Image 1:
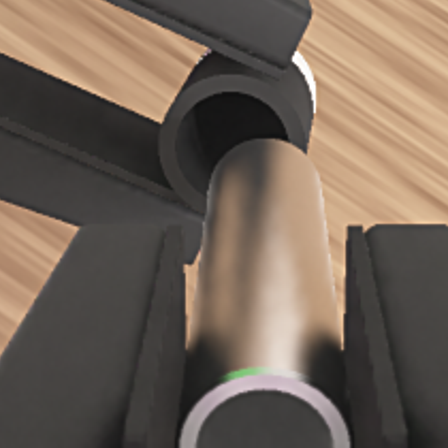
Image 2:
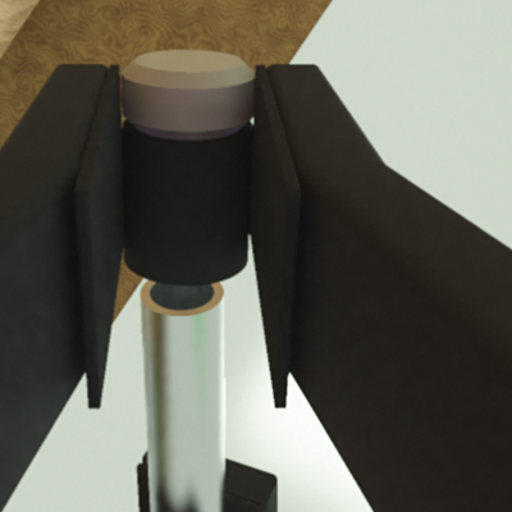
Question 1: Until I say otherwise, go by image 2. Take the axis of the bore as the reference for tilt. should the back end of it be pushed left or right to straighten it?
left
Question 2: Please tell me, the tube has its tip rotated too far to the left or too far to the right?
Too far to the left.
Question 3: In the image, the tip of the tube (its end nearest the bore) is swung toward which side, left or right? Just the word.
left
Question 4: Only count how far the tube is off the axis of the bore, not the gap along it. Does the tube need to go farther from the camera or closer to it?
Closer to the camera, by 5 mm.
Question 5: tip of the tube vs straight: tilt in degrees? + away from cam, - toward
-4°
